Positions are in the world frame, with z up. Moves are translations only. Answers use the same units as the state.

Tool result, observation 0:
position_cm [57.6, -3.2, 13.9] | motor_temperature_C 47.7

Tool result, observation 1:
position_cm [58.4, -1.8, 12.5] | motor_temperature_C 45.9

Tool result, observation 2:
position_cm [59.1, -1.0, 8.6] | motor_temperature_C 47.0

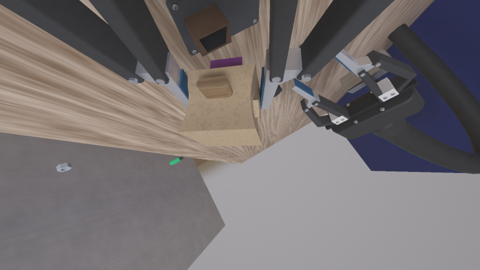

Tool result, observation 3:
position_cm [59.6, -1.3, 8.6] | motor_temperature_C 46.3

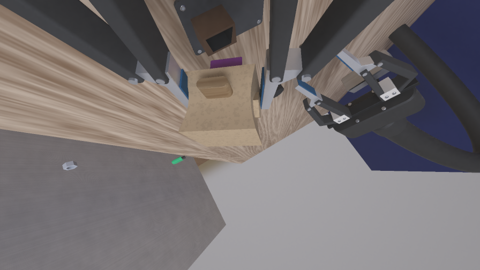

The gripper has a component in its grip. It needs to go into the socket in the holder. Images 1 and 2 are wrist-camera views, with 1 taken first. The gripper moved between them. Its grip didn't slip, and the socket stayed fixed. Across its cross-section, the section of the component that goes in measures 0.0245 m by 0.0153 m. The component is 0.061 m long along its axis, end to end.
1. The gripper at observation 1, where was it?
[58.4, -1.8, 12.5]
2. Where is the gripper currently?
[59.6, -1.3, 8.6]
